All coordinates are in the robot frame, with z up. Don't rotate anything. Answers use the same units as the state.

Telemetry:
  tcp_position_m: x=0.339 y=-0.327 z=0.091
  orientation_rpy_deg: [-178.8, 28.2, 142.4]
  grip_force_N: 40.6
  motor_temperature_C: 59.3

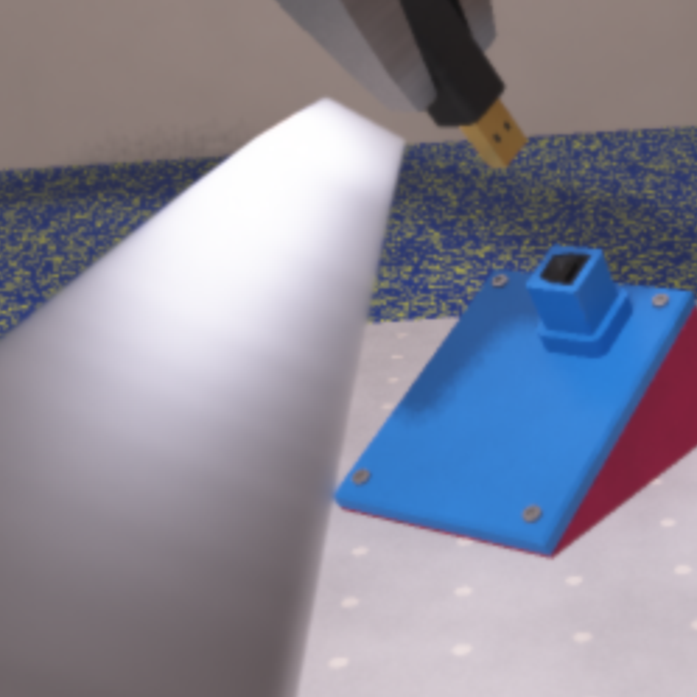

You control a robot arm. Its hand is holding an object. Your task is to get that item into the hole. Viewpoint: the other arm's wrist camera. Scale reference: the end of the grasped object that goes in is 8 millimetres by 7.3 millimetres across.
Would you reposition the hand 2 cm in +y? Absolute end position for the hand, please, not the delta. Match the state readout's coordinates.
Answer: x=0.339 y=-0.307 z=0.091
